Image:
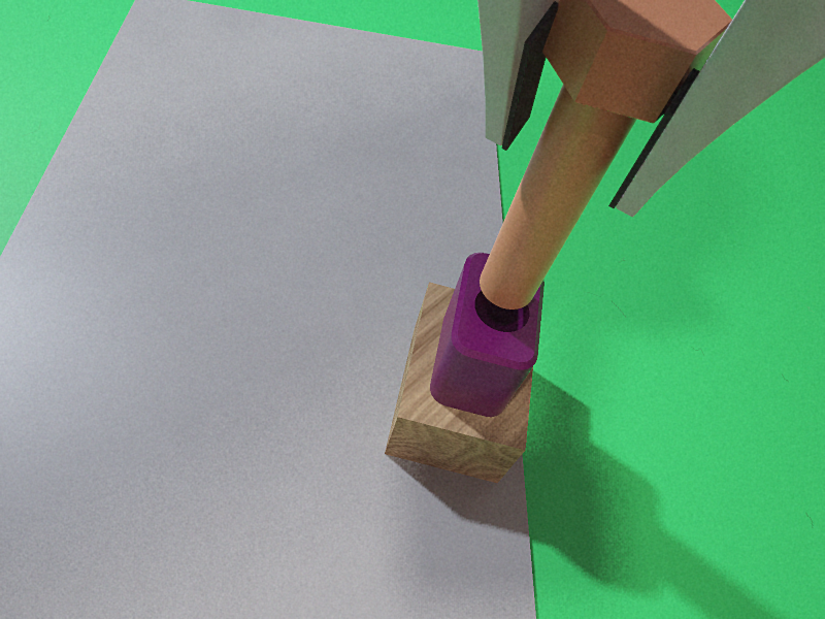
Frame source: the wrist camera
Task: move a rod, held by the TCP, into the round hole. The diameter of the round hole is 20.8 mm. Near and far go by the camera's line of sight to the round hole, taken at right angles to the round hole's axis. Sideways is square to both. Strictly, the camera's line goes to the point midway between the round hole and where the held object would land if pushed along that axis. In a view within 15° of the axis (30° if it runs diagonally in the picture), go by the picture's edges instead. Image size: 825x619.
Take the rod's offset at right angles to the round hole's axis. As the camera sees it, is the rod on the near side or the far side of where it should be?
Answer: the far side
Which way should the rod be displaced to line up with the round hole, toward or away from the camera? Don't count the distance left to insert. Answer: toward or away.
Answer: toward
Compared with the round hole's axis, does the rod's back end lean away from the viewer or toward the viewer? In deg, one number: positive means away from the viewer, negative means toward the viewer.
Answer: -2
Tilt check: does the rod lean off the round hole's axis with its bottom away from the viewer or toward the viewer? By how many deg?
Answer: away, 2 deg
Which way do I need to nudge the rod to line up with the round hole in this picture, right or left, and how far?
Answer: Right, 2.1 mm
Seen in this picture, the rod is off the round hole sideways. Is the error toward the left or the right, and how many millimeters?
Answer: Toward the left, 2.1 mm
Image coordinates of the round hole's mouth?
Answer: (502, 308)
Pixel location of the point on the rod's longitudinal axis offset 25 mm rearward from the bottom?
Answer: (528, 242)
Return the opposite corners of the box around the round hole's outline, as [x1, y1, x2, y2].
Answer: [474, 285, 529, 332]
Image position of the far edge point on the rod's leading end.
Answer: (516, 266)
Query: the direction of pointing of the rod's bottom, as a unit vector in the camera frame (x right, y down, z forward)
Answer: [-0.15, 0.53, 0.83]
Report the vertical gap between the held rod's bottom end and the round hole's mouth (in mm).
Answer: 9.1 mm
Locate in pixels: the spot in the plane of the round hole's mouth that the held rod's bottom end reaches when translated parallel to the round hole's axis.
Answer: (499, 300)
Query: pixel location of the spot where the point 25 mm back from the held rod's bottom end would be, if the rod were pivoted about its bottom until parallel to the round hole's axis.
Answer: (529, 239)
